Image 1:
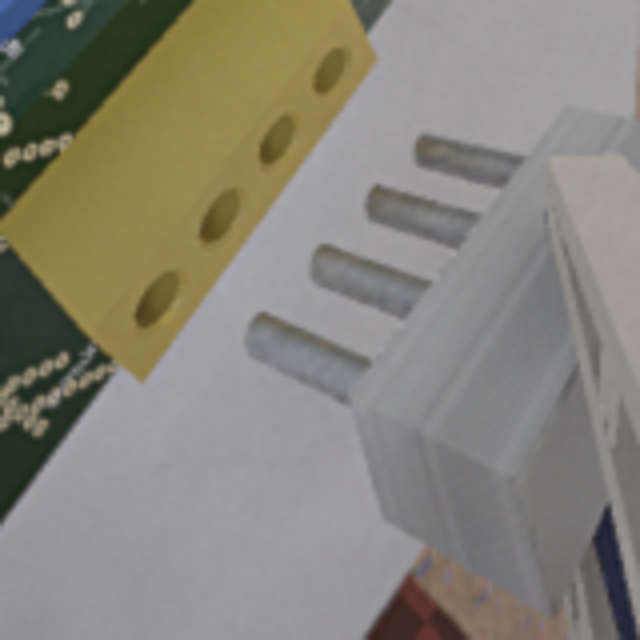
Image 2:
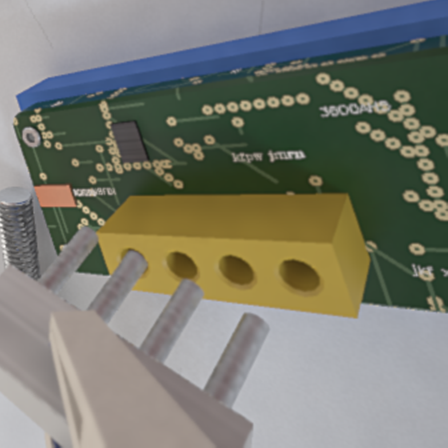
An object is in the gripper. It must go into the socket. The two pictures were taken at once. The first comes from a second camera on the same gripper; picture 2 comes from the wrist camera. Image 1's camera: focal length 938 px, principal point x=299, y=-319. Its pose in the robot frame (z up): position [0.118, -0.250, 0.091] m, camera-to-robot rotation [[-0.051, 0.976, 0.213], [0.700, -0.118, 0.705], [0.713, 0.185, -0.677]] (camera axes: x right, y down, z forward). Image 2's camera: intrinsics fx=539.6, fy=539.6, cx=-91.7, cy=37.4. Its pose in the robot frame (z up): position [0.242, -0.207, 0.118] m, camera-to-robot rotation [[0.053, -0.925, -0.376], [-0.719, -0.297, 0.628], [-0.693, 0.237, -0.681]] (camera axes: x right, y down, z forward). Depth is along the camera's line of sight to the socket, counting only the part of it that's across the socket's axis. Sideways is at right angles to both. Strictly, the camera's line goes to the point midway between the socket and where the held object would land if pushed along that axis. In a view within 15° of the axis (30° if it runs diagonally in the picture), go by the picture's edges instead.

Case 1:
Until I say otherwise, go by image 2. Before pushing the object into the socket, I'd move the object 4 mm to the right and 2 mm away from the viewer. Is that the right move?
No. Tilt the object's back end 19 deg toward the viewer, pivoting on its leading end. Twist it 24 deg anticlockwise, as seen from its back end. Then make that move, and slide it straight in.
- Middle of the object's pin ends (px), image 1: x=349, y=233
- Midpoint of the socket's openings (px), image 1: x=252, y=180
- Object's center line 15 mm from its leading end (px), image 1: x=497, y=282
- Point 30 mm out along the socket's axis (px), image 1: x=546, y=415
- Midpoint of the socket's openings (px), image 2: x=206, y=269
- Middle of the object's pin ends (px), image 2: x=163, y=273
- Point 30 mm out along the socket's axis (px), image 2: x=124, y=406
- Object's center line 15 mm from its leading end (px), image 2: x=110, y=354
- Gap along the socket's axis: 9 mm
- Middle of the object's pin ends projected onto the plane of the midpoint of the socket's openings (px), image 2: x=184, y=244
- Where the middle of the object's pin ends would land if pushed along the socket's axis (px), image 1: x=282, y=180
